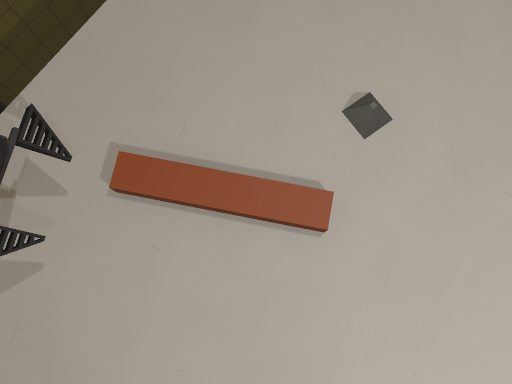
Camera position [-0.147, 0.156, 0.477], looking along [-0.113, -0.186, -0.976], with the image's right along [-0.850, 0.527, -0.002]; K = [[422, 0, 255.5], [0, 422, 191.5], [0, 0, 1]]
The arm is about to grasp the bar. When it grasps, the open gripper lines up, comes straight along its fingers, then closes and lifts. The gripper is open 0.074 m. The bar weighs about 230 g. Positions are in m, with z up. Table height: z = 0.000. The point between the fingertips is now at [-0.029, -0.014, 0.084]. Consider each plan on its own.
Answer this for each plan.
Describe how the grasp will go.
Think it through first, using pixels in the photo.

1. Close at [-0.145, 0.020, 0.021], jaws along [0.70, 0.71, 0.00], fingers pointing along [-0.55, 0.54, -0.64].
Open fingertips: [182, 212] and [199, 150]
Their height above the table: 0.021 m
Way in: clear.
The fingers overlap it by 0.010 m from their tips.
Width at the pads: 0.042 m
Once gripped, the pads press on it head-on.
Weight: about 230 g
Center of mass: [222, 191]
The pads can hold that.
Answer: It's held firmly, and lifts cleanly.

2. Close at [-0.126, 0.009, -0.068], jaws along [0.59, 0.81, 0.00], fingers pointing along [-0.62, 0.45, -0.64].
Open fingertips: [181, 225] and [187, 170]
Their height above the table: -0.068 m
Way in: a finger hits the table at [97, 211].
Answer: A finger hits the table on the way in.
